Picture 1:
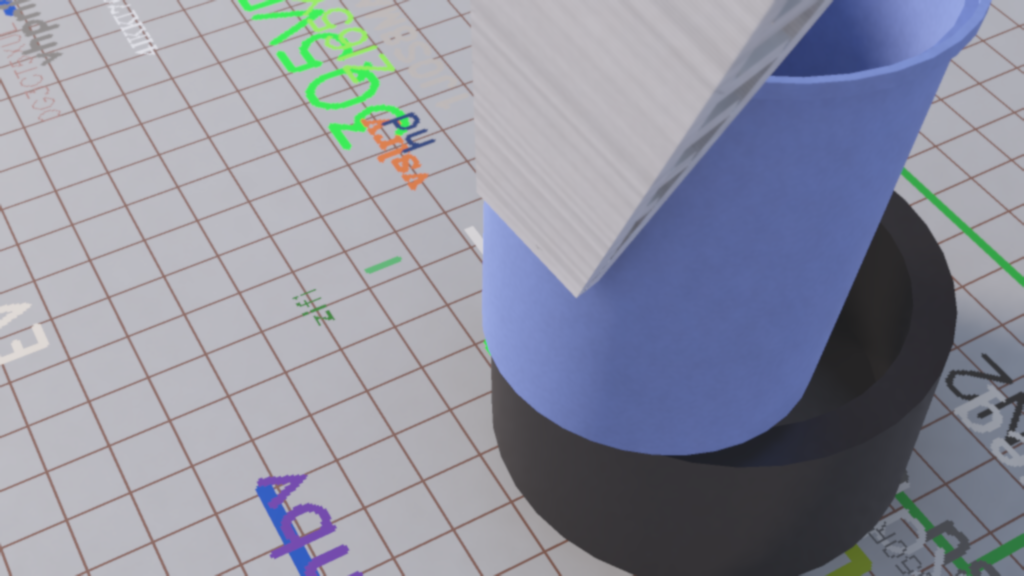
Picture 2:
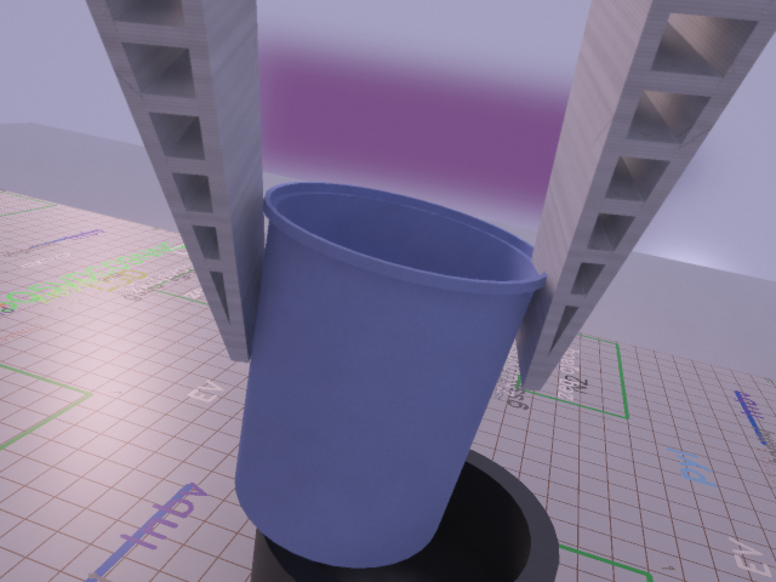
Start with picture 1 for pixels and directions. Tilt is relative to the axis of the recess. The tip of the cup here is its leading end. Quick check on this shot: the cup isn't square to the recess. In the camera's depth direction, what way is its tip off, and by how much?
Toward the camera, 4°
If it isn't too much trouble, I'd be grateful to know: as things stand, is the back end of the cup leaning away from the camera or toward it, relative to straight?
Away
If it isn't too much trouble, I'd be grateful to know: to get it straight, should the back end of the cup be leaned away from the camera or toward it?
Toward
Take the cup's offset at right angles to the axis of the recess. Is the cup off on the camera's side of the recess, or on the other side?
the camera's side
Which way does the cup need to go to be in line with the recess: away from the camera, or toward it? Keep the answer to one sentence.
It needs to go away from the camera.
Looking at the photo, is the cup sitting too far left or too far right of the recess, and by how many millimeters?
Too far left, 9 mm
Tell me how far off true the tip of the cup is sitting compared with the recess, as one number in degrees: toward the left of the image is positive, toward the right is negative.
4°
